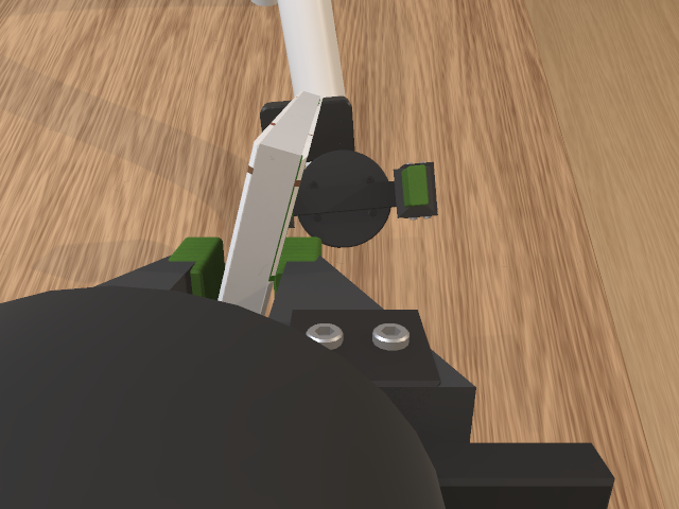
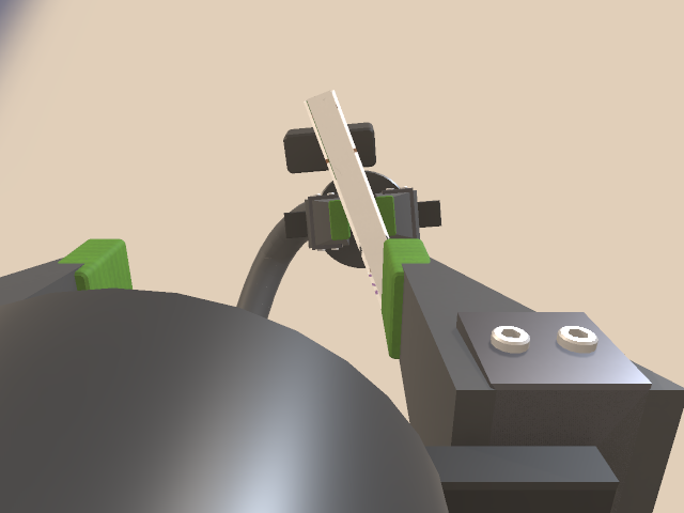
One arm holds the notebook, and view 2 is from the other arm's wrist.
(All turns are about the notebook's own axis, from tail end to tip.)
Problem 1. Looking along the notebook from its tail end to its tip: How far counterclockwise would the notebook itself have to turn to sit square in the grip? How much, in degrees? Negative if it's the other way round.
16
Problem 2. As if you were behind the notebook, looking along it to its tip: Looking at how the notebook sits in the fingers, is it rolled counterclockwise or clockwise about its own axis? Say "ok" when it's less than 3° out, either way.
clockwise
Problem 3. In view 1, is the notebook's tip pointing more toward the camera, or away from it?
away
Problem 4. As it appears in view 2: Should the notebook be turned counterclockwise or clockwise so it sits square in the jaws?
clockwise
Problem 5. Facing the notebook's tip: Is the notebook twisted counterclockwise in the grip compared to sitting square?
yes
